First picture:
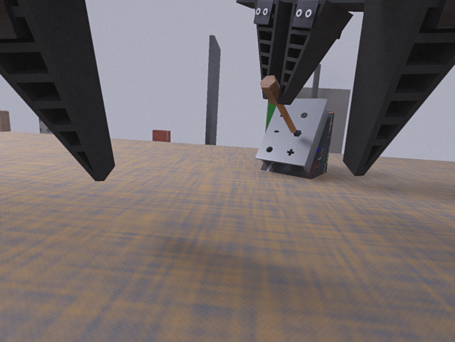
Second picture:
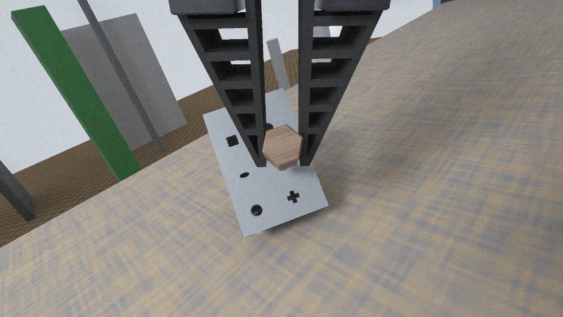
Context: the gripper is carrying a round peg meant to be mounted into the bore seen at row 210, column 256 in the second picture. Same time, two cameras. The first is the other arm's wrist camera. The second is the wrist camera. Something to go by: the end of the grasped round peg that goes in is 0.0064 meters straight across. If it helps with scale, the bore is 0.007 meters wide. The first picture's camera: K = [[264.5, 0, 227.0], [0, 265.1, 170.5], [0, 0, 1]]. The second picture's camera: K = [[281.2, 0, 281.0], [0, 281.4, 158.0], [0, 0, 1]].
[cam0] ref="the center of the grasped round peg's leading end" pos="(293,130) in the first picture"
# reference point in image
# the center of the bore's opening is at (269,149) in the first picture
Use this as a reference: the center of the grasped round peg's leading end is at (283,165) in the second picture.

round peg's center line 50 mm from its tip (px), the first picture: (276,97)
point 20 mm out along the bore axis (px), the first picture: (263,139)
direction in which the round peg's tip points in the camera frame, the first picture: [0.49, 0.46, 0.75]
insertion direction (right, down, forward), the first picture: [0.45, 0.45, 0.77]
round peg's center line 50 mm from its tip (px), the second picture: (282,153)
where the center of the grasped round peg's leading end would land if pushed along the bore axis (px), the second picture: (282,167)
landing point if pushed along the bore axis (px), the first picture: (296,136)
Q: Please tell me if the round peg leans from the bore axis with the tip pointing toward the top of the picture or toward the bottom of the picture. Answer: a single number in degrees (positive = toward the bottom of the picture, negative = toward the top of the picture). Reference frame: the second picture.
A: -1
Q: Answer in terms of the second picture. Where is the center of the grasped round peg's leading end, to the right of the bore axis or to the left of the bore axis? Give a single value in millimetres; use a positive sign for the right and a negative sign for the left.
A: 15.8
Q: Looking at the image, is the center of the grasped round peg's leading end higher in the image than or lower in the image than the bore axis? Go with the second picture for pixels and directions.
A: higher
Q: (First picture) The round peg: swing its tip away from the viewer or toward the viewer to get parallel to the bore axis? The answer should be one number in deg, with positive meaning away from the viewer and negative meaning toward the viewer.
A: 1
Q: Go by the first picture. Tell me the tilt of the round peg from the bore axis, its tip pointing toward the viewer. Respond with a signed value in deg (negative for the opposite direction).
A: 1
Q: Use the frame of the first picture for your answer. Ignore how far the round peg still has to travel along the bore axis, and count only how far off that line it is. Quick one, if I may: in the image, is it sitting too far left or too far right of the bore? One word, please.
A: right
